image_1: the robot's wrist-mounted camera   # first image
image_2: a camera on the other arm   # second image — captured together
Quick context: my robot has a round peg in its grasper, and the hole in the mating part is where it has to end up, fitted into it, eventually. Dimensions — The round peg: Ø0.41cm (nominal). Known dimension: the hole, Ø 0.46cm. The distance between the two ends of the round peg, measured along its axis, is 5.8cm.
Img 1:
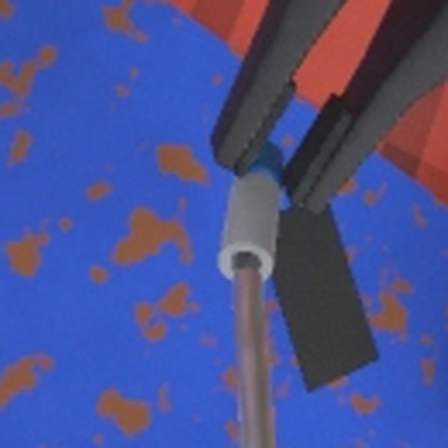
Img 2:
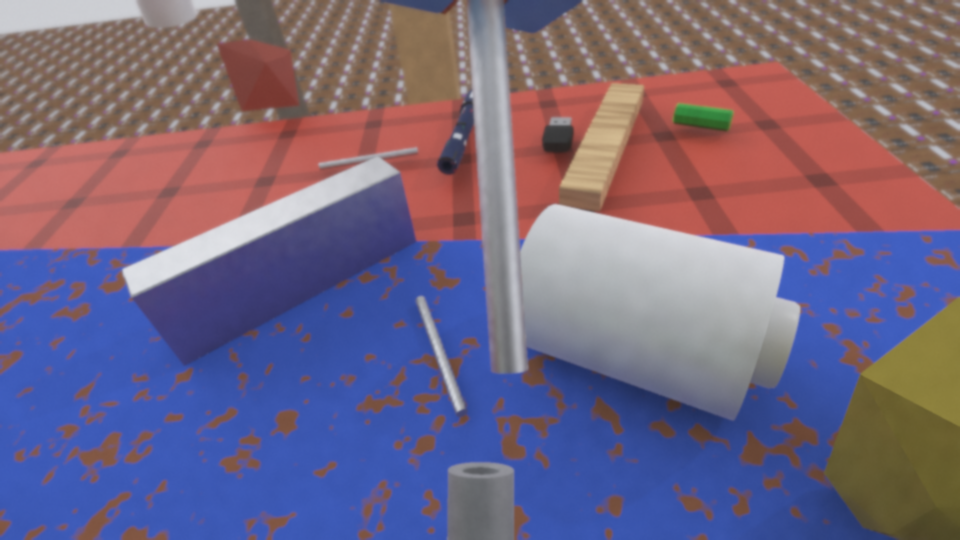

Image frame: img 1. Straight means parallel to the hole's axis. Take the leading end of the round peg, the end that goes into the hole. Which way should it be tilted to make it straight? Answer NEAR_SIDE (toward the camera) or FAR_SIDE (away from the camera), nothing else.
NEAR_SIDE

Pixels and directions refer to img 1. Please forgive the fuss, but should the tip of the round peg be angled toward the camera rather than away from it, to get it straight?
Yes
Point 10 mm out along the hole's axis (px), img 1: [238, 312]
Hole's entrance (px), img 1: [245, 263]

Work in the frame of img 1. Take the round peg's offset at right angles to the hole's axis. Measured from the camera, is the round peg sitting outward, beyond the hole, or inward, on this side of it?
Inward

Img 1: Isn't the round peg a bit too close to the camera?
Yes

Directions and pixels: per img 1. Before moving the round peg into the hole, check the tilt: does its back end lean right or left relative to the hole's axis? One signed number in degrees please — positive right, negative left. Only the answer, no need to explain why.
7
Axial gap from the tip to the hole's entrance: 1.26 cm
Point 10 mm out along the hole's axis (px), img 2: [481, 387]
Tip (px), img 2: [509, 369]
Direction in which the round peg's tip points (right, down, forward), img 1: [-0.05, -0.42, 0.91]
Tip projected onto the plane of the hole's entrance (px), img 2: [509, 487]
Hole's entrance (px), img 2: [480, 469]
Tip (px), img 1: [247, 280]
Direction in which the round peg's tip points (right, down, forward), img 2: [0.07, 1.00, 0.01]
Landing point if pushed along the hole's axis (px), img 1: [255, 219]
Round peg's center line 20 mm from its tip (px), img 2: [497, 190]
